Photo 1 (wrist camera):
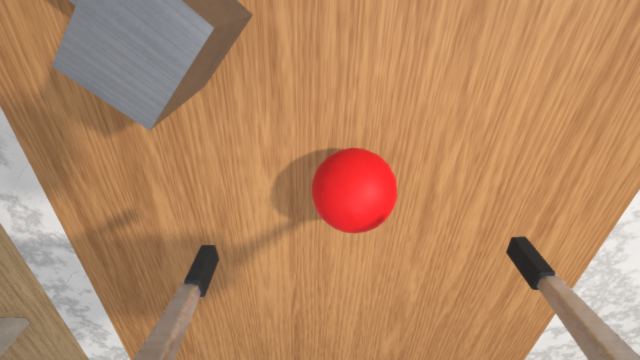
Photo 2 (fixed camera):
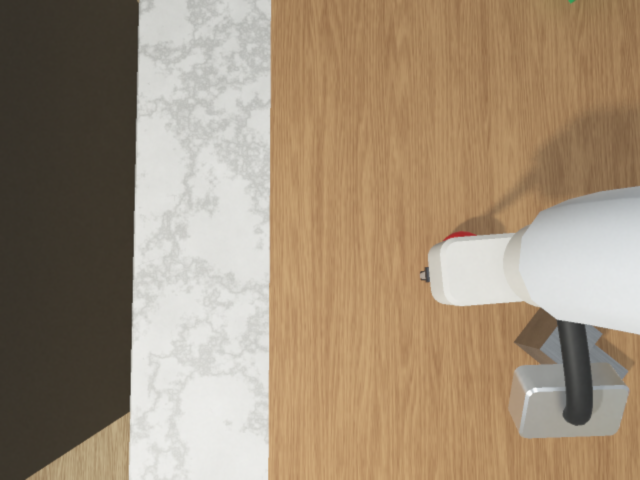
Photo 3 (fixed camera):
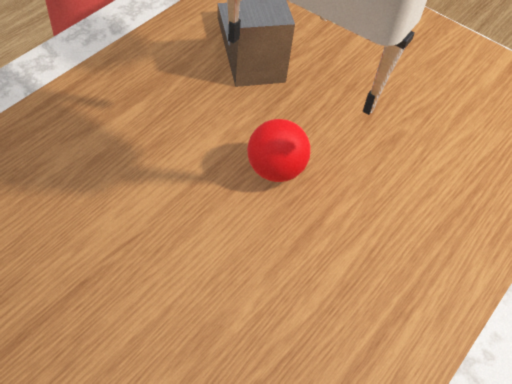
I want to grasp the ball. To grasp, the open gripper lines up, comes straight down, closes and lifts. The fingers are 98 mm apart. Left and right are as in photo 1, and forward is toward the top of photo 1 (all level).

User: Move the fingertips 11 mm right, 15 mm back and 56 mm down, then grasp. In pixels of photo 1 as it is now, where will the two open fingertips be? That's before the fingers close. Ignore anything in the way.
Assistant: (273, 196) and (464, 190)

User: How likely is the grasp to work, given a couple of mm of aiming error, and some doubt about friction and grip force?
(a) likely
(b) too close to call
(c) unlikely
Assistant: a
